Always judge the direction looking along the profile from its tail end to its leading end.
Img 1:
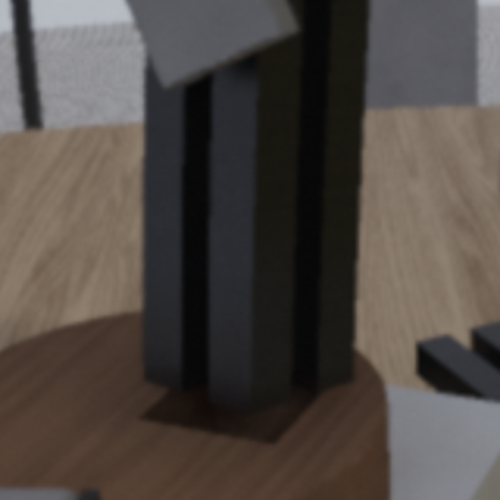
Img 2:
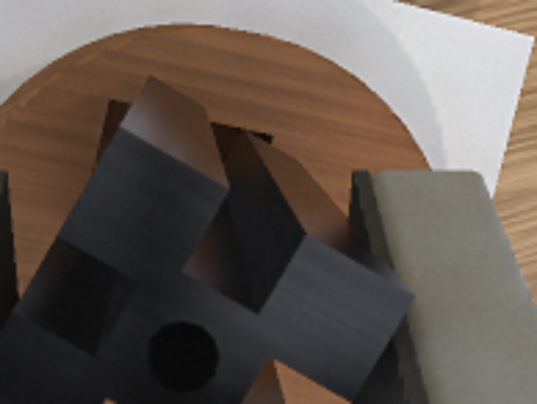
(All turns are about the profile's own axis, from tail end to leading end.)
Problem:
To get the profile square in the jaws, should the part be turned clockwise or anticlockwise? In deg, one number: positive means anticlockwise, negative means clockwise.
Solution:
30
